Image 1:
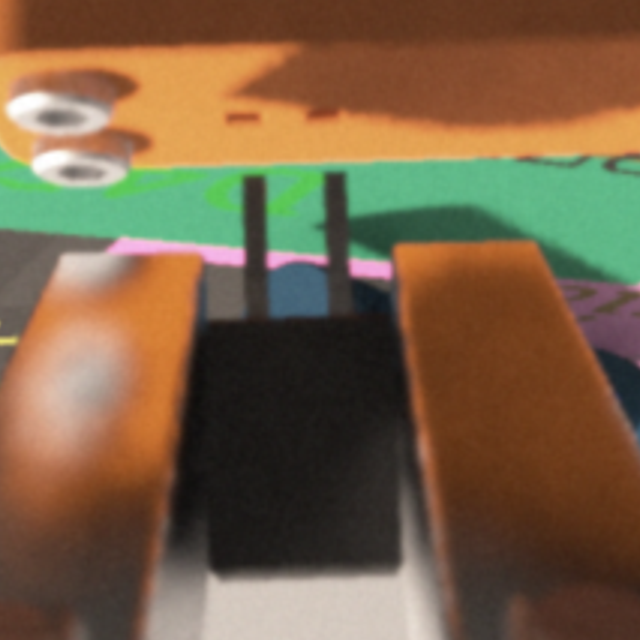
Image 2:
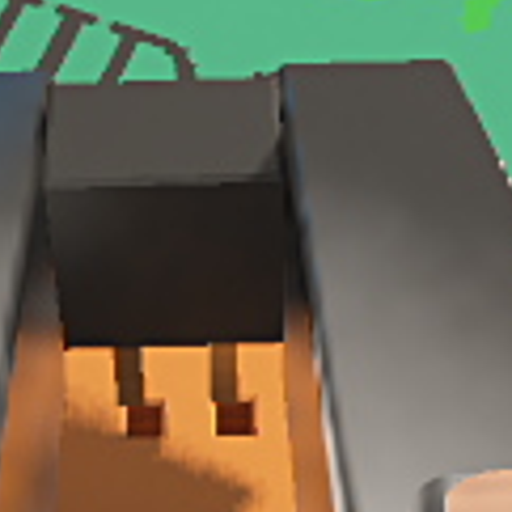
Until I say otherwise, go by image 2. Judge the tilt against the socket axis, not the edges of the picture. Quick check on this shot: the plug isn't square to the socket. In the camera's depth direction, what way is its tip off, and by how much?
Toward the camera, 3°
